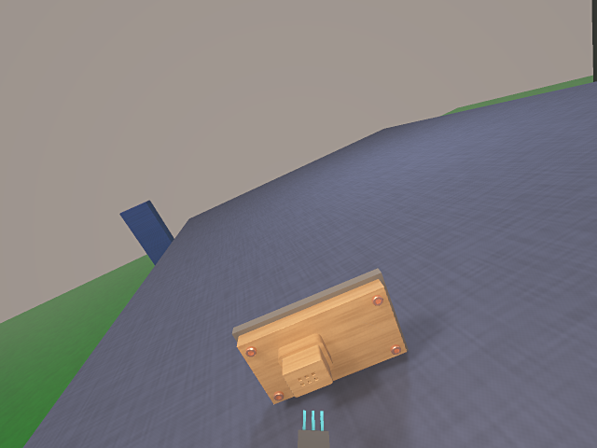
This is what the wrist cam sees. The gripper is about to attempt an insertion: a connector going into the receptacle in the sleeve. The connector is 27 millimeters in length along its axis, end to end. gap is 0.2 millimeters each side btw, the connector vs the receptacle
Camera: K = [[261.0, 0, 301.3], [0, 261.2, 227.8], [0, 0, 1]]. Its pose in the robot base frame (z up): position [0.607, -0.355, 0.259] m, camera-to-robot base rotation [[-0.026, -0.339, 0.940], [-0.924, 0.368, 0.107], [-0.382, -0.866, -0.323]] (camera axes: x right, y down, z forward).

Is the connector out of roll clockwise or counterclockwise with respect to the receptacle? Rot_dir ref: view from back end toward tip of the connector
Clockwise
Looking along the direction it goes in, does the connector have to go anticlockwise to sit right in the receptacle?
Yes
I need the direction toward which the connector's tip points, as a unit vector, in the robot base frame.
[1.00, -0.06, 0.00]
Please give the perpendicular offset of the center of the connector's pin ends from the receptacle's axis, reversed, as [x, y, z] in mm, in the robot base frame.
[0.0, 0.1, 0.0]
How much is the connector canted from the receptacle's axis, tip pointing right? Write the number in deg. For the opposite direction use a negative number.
7
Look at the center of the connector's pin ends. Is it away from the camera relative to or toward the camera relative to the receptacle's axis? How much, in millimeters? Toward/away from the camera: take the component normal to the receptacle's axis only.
0.0 mm
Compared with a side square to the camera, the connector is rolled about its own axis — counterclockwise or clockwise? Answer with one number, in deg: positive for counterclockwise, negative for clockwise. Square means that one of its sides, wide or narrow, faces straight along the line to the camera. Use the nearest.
-2
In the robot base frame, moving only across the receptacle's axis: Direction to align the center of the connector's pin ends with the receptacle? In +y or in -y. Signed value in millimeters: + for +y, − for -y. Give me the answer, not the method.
0.1
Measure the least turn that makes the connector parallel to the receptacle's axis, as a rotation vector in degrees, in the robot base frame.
[0, 0, 8]
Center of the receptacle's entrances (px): [308, 379]
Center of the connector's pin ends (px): [312, 414]
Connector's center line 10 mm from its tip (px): [313, 441]
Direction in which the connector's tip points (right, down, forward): [0.03, -0.36, 0.93]
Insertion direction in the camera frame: [-0.09, -0.31, 0.95]
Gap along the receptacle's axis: 16.9 mm
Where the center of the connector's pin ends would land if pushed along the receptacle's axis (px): [308, 379]
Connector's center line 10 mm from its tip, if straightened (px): [316, 440]
